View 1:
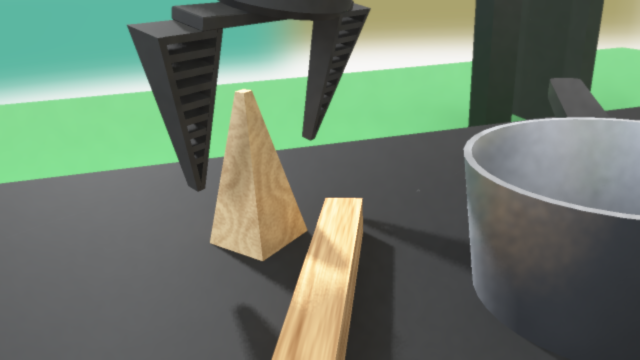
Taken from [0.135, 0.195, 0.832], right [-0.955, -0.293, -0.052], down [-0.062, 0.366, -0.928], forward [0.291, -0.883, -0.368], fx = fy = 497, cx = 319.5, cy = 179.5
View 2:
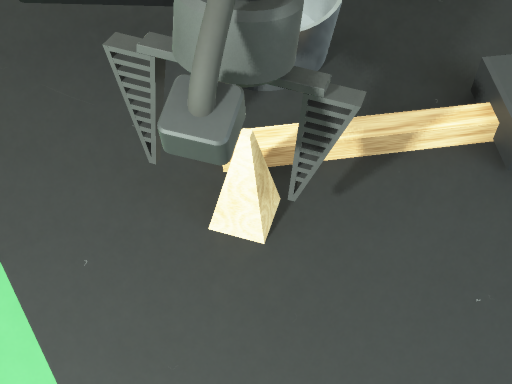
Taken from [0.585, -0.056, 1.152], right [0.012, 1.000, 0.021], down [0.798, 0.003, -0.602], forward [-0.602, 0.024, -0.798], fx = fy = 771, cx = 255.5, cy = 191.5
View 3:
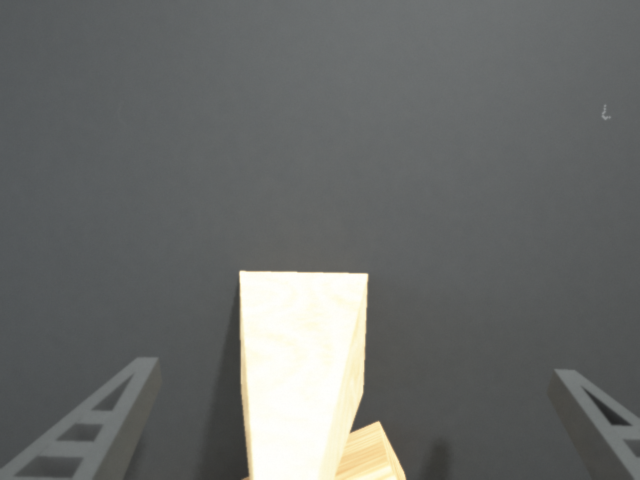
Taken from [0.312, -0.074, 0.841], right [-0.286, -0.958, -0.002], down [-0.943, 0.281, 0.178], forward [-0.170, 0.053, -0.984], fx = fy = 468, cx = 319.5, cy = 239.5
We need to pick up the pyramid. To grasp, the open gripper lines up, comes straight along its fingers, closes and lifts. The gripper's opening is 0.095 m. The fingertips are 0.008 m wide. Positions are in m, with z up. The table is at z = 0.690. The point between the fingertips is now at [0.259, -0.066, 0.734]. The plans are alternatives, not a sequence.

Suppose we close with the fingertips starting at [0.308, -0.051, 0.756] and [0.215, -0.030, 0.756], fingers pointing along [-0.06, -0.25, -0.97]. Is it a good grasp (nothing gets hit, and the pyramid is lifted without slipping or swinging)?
No

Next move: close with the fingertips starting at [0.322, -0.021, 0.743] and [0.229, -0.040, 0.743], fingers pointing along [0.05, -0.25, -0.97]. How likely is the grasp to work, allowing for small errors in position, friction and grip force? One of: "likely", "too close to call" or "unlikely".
unlikely

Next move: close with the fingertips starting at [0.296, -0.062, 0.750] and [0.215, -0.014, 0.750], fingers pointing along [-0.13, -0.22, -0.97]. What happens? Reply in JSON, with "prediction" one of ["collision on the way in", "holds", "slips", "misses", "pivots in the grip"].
{"prediction": "slips"}

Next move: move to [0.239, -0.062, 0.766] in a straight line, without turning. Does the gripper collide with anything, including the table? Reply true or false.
false

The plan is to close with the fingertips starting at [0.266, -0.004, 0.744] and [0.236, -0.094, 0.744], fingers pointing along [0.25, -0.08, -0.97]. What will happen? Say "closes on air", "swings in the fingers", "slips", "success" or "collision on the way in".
success

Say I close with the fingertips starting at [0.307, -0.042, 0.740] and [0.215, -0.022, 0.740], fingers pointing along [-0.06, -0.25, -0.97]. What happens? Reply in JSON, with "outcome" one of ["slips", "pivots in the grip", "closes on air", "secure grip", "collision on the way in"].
{"outcome": "closes on air"}

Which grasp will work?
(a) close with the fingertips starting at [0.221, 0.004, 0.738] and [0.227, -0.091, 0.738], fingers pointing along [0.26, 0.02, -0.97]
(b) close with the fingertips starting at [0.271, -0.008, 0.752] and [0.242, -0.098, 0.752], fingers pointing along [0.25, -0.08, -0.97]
(b)

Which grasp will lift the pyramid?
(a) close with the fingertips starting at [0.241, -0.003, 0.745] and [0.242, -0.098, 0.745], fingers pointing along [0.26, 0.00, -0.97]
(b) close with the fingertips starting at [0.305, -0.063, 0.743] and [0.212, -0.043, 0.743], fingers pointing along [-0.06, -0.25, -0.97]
(b)

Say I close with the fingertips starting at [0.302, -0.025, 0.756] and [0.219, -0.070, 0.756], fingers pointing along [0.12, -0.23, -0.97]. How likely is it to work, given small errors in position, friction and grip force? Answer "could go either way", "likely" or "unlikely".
could go either way
